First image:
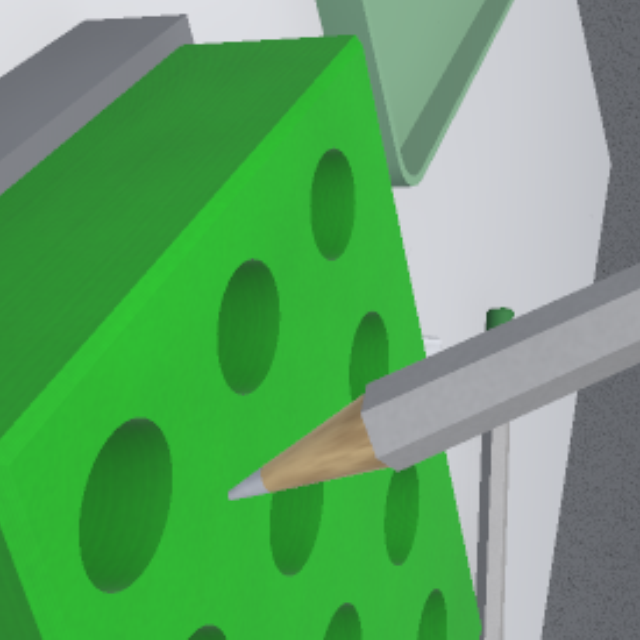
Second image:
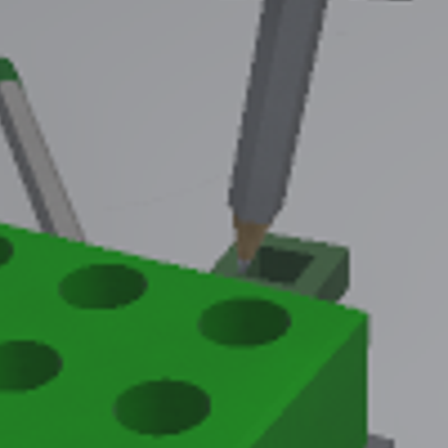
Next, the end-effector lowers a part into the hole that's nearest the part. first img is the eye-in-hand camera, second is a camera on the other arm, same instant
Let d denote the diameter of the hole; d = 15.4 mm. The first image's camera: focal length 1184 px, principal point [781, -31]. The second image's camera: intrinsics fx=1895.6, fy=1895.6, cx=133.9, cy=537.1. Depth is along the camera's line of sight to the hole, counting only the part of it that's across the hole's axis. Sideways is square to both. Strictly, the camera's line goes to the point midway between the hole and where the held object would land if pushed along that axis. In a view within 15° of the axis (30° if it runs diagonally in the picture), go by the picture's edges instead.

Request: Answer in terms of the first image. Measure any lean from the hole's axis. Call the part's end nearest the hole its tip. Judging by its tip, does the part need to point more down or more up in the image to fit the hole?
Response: up
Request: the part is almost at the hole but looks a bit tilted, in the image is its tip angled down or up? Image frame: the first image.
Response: its tip is angled down.
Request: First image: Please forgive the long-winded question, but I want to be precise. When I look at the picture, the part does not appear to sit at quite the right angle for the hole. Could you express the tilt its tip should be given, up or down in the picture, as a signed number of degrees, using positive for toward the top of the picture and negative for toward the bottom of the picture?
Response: +20°
